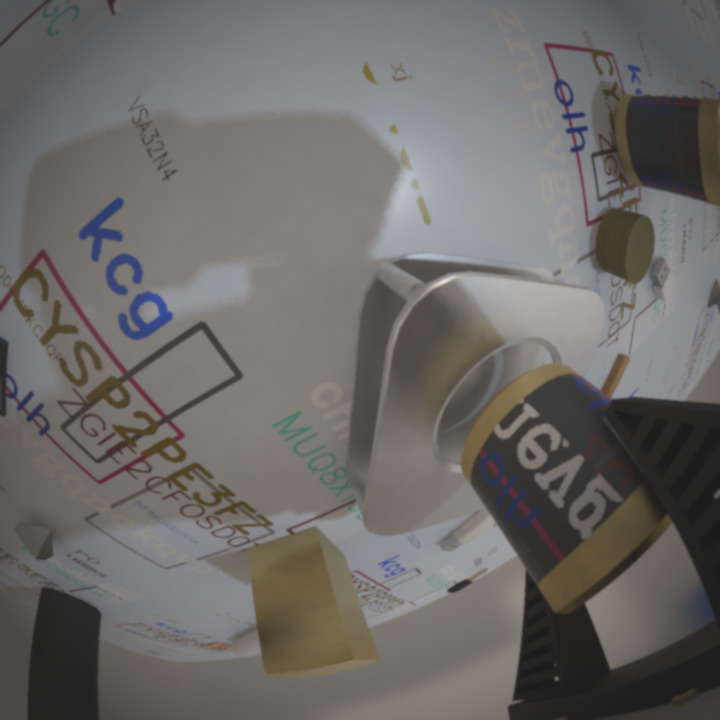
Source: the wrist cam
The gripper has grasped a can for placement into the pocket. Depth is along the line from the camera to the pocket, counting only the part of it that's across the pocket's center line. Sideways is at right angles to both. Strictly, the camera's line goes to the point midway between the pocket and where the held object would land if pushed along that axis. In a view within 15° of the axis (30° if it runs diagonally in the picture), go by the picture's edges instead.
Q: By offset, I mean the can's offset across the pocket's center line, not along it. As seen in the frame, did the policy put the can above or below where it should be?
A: Above
